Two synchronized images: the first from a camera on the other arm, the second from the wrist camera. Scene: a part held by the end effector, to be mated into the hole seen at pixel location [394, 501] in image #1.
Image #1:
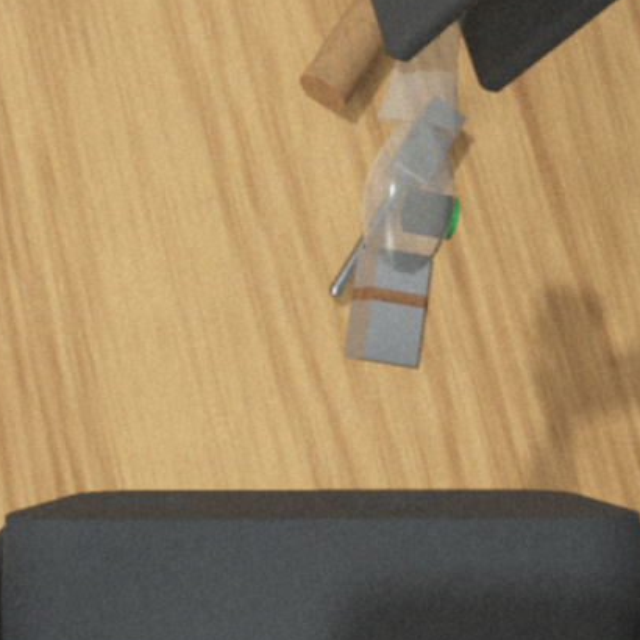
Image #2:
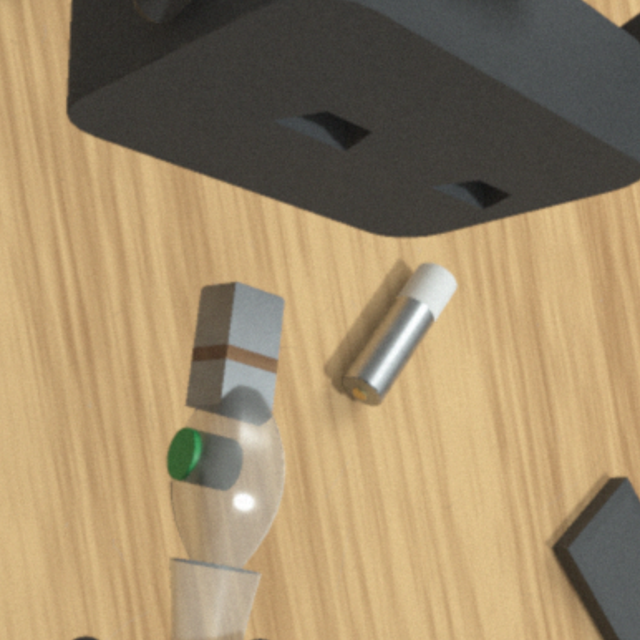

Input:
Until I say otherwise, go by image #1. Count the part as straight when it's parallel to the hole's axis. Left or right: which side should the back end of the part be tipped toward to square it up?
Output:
Left
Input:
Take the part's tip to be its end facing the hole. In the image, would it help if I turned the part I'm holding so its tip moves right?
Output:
Yes
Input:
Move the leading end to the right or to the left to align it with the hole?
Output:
right
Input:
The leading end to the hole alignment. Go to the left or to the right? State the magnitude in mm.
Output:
right, 1.0 mm
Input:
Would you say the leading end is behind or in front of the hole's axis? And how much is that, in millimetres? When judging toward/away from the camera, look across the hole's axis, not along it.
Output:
behind, 12.9 mm
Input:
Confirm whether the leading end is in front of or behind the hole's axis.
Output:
behind
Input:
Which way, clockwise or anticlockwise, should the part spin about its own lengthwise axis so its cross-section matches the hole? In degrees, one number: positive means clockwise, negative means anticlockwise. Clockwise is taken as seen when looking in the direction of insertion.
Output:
11
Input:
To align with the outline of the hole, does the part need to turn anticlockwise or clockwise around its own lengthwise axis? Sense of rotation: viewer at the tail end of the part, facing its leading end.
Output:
clockwise
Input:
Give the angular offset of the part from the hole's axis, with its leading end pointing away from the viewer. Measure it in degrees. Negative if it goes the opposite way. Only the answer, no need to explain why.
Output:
0
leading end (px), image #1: (385, 363)
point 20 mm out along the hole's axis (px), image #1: (393, 333)
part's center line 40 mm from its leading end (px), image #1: (425, 78)
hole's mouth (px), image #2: (330, 129)
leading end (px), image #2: (249, 293)
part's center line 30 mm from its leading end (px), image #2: (219, 541)
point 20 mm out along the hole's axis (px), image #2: (329, 299)
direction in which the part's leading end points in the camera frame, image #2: [0.12, -0.96, 0.25]
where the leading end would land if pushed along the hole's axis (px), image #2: (251, 158)
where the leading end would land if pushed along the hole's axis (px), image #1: (386, 493)
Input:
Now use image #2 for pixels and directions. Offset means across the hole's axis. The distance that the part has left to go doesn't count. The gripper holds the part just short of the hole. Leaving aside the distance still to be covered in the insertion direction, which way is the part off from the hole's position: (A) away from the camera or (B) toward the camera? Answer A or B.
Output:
A
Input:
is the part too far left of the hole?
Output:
yes
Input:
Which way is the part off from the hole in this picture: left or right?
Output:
left
